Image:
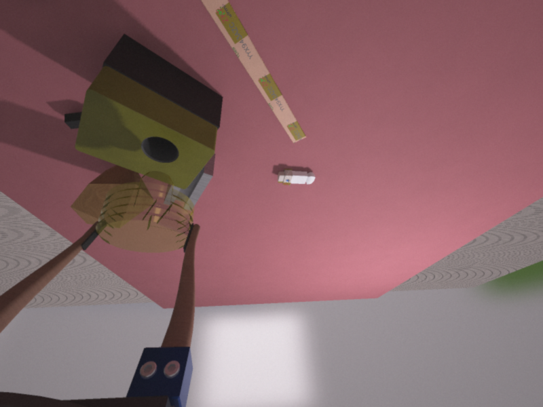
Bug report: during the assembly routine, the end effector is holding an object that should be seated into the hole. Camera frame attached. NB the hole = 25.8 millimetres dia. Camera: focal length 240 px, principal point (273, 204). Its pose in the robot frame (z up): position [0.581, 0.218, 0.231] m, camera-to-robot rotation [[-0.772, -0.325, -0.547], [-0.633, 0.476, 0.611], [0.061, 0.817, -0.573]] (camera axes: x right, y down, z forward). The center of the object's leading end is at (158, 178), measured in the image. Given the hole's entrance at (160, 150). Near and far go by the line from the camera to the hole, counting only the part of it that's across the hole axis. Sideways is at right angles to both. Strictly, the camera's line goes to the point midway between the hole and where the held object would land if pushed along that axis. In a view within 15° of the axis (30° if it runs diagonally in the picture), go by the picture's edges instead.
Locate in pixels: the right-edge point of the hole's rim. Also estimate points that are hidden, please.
(177, 156)

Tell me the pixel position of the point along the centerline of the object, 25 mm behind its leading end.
(152, 205)

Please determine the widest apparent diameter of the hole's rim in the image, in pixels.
36

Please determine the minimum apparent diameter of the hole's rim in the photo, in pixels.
22

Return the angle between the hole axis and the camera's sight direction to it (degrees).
45.9

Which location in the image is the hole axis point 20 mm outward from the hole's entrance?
(154, 168)

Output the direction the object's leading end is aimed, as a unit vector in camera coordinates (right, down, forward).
[-0.09, -0.85, 0.52]

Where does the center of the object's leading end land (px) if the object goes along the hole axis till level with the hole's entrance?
(163, 160)

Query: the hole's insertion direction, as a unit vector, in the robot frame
[0.00, 0.00, -1.00]

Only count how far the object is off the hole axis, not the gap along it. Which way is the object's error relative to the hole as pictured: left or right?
Right

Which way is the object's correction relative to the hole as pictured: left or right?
Left

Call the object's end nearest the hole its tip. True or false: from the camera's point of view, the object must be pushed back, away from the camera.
False

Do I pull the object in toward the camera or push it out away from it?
Pull it in toward the camera, 9.9 mm.

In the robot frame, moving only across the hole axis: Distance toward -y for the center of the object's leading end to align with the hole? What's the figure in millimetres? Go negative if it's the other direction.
9.2

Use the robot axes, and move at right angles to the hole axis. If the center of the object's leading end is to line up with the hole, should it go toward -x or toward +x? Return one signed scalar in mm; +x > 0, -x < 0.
5.6

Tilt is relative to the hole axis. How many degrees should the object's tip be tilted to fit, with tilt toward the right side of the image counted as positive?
3.2°

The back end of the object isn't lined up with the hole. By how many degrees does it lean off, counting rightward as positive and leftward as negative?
+3.2°

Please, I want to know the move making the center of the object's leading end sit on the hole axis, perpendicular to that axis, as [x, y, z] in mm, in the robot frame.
[5.6, -9.2, 0.0]

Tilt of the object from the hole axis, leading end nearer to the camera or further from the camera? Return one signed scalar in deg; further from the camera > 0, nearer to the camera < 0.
-2.3

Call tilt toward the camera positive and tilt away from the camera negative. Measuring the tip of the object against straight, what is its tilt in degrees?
+2.3°

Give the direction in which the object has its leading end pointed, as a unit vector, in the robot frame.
[0.06, -0.03, -1.00]
